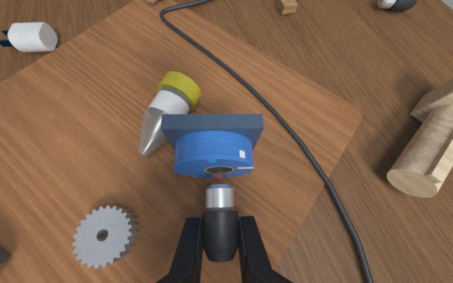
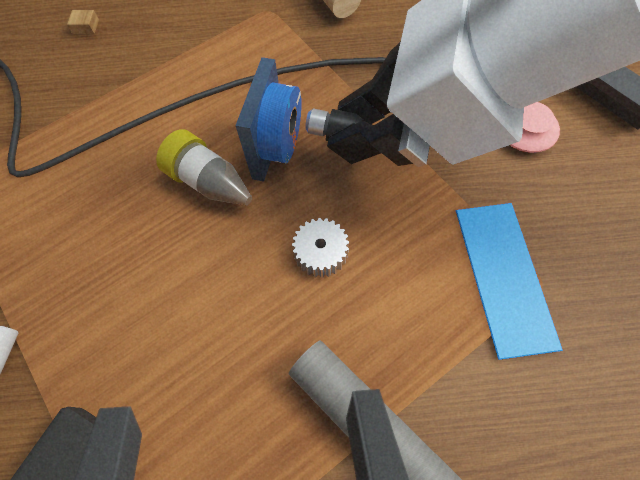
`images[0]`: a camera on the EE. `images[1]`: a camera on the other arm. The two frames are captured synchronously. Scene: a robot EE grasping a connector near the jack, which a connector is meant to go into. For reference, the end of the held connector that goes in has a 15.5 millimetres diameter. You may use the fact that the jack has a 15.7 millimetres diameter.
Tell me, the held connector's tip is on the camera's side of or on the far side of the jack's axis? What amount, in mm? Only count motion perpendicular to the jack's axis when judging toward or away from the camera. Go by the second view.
camera's side, 2.8 mm

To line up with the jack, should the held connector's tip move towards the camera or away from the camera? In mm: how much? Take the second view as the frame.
away, 2.8 mm

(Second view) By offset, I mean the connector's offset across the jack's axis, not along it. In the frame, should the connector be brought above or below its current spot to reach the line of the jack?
Below

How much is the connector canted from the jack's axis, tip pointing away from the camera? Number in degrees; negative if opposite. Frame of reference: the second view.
-3.1
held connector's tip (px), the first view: x=219, y=185
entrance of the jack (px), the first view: x=219, y=170
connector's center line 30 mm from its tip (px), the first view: x=220, y=244
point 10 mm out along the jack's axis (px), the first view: x=219, y=186
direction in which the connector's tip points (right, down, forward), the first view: [-0.03, -0.95, 0.32]
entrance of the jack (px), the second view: x=293, y=121
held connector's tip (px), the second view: x=307, y=120
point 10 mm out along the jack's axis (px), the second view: x=308, y=124
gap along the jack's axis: 9.6 mm
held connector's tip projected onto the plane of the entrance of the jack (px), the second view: x=292, y=117
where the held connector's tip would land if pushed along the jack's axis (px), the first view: x=219, y=168
